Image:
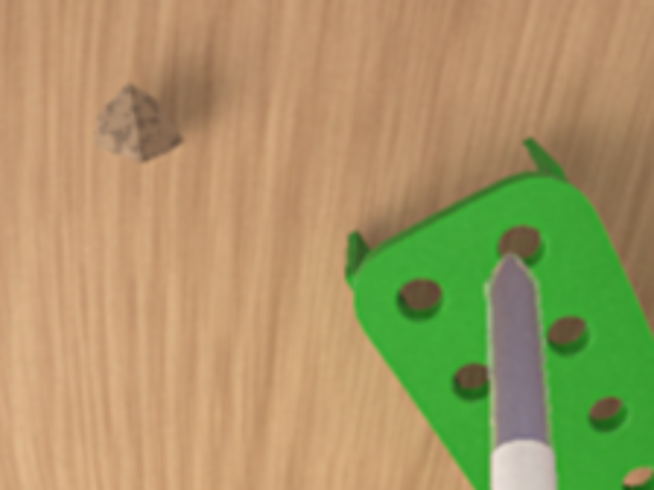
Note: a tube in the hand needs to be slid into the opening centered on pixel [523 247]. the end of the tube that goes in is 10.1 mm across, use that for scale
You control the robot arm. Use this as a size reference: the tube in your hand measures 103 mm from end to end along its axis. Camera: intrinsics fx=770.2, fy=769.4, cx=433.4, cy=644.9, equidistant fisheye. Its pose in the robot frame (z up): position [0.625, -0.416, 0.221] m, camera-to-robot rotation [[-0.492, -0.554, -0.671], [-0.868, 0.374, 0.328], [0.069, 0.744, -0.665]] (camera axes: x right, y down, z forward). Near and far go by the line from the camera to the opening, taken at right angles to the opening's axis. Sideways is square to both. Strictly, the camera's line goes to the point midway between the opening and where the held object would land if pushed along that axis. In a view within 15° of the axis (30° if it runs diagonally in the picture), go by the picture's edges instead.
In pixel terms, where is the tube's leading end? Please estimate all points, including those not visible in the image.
(510, 257)
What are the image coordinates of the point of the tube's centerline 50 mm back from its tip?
(522, 454)
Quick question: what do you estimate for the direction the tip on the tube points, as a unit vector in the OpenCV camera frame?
[0.02, -0.93, 0.36]
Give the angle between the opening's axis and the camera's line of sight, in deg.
21°
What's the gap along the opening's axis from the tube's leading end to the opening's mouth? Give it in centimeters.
2.52 cm
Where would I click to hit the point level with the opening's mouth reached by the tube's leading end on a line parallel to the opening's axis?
(493, 222)
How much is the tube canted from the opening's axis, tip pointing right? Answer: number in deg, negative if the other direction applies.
14
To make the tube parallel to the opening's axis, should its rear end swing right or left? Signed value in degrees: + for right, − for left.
14
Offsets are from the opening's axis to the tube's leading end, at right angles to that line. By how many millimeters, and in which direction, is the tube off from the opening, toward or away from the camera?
9.0 mm toward the camera
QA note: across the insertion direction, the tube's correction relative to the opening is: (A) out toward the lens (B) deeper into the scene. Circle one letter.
B
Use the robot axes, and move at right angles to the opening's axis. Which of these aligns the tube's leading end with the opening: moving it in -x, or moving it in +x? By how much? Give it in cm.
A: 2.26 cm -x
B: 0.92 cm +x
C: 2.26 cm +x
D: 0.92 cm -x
D
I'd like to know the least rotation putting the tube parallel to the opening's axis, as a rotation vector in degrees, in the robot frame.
[14, 16, 0]
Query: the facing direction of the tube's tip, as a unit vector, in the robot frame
[0.27, -0.25, -0.93]
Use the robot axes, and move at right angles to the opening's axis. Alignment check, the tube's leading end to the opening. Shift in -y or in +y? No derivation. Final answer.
-y
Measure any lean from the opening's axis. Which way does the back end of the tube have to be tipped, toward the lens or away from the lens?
Toward the lens
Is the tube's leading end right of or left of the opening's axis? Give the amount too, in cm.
left, 0.34 cm
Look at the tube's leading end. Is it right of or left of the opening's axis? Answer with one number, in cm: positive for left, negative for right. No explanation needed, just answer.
0.34
